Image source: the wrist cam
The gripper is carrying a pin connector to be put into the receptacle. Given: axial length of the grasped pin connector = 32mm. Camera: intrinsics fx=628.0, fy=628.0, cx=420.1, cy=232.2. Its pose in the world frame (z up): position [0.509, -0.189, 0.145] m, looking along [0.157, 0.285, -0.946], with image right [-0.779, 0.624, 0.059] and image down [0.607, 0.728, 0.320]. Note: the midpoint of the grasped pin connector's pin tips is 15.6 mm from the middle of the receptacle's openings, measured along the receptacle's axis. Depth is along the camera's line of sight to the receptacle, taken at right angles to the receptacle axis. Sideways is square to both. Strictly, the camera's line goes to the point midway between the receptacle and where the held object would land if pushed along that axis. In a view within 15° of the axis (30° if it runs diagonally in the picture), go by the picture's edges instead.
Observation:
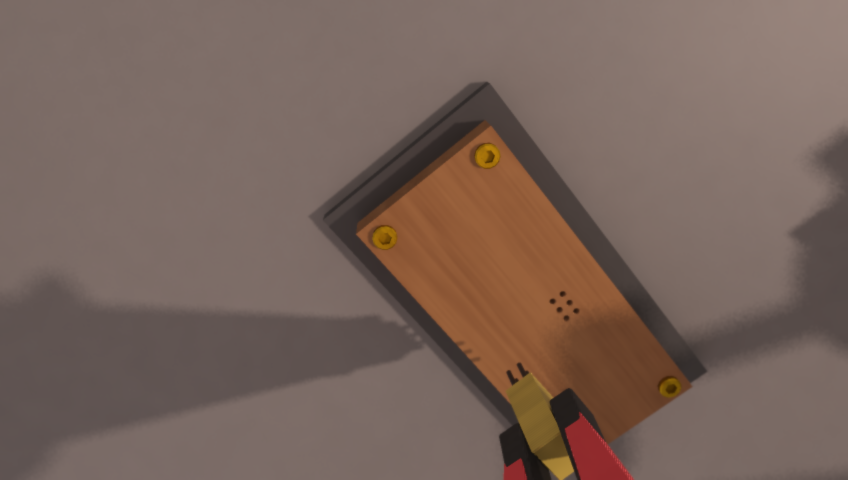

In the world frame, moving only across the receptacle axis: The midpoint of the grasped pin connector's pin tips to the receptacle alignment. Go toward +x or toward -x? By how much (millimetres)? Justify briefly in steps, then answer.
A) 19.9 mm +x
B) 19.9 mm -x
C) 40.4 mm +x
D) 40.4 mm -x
Move to the right ≈ 19.4 mm, along [-0.98, 0.20, 0.00]
Move away from the viewer ≈ -4.5 mm, along [0.20, 0.98, 0.00]
x: 19.4 × -0.98 + -4.5 × 0.2 = -19.9 mm
=> B
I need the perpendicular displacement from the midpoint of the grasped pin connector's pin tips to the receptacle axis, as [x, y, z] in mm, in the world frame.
[-19.9, -0.6, 0.0]
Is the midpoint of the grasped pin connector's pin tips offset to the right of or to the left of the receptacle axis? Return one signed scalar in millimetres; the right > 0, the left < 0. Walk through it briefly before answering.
Leading end at [521, 376], receptacle at [564, 306]
Gap along the axis ≈ 15.6 mm
Pushed straight in, it lands at [510, 347]
Its miss has a component of 67.3 px to the left
Scale that way ≈ 3.47 px/mm
Offset = 67.3 / 3.47 = 19.4 mm
=> -19.4
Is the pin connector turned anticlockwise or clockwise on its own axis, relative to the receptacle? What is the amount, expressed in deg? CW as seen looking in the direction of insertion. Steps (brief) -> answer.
Across its leading end, its midline runs from [514, 381] to [527, 371]
Matched to the receptacle, that would run from [514, 381] to [527, 371]
So it's rolled about 0°
=> 0°
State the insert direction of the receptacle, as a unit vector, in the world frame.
[0.00, 0.00, -1.00]
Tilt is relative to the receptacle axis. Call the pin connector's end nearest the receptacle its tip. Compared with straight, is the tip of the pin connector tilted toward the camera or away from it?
The tip is tilted 4° toward the camera.
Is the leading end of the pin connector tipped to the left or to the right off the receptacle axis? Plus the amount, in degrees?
left, 3°
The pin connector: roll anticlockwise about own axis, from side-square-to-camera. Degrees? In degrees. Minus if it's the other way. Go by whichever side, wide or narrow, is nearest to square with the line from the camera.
14
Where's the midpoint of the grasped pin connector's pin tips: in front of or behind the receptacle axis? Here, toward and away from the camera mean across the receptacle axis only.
behind
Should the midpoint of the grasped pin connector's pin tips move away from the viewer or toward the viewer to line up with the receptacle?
toward
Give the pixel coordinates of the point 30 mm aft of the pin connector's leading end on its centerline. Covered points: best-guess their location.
[558, 452]
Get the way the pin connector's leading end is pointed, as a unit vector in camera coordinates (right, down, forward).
[-0.13, -0.35, 0.93]
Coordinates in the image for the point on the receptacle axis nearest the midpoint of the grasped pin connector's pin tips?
[580, 332]
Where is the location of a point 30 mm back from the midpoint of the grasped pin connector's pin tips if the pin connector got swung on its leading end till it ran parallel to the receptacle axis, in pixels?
[549, 448]
